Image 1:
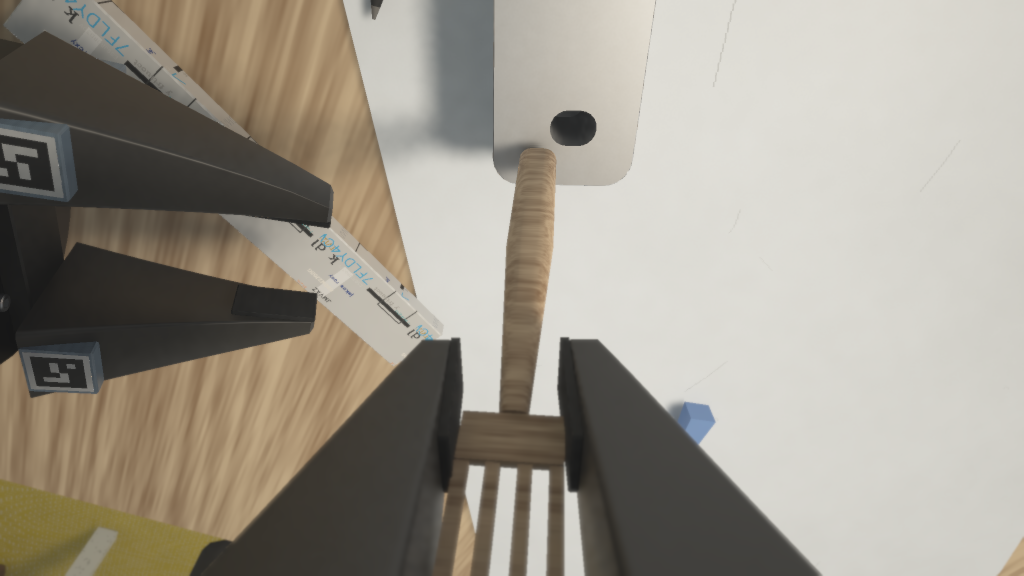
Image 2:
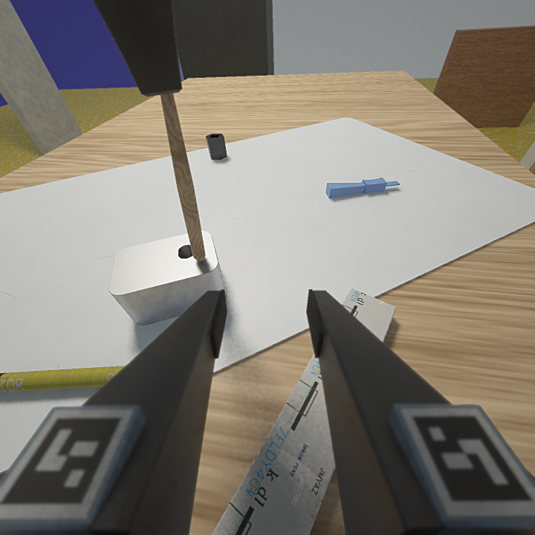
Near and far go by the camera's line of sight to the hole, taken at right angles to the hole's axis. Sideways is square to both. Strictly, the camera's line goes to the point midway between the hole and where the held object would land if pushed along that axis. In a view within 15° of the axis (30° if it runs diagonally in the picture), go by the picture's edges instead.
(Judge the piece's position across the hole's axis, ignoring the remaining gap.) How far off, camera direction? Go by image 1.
5.3 mm too far from the camera.

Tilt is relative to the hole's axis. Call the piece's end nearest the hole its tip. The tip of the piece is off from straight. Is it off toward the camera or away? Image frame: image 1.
toward

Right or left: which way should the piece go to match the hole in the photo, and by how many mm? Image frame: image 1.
Right, 13.2 mm

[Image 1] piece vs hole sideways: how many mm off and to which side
13.2 mm, left

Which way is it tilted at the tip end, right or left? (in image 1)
right
